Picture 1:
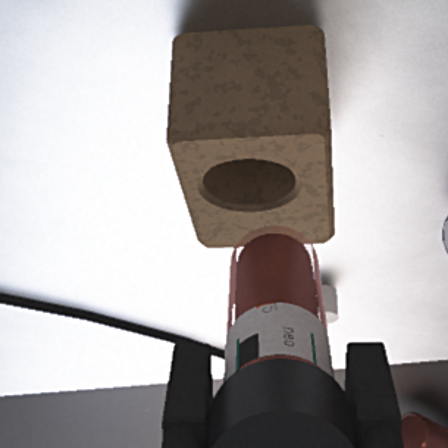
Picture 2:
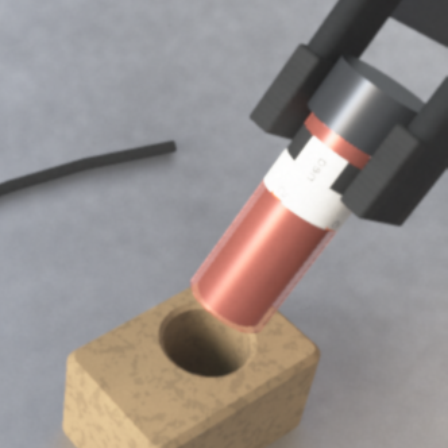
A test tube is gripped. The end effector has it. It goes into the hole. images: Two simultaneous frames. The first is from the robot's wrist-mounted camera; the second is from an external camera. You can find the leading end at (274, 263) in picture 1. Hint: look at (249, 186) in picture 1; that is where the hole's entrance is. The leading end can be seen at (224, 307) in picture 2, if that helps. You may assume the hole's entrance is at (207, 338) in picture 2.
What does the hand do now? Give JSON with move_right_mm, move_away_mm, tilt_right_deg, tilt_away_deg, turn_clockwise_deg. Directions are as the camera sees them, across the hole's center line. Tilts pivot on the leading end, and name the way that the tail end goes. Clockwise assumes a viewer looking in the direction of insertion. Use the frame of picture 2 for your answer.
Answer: {"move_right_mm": -2.8, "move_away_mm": 6.0, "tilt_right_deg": -23, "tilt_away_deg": -25, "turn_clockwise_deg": 0}
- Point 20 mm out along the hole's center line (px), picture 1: (249, 254)
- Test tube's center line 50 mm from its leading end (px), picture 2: (335, 158)
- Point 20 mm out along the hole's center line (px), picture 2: (216, 292)
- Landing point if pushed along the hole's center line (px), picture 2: (214, 357)
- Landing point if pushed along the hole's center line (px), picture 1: (272, 190)

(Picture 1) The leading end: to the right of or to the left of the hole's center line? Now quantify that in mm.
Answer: Right, 6.2 mm

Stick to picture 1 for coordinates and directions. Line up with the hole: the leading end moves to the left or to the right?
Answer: Left
